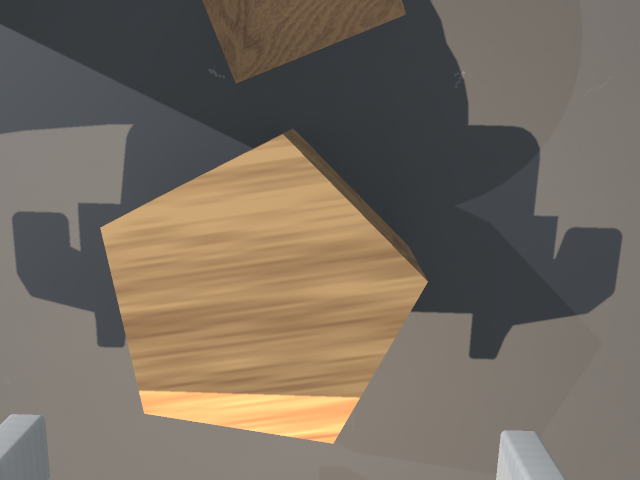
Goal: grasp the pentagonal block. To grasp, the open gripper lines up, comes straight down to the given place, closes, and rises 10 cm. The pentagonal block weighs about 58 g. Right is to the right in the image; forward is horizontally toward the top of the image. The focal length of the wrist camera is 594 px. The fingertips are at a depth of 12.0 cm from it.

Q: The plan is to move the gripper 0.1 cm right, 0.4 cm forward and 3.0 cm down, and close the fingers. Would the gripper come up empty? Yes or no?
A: No

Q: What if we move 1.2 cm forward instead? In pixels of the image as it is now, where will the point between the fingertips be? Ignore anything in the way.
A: (270, 398)
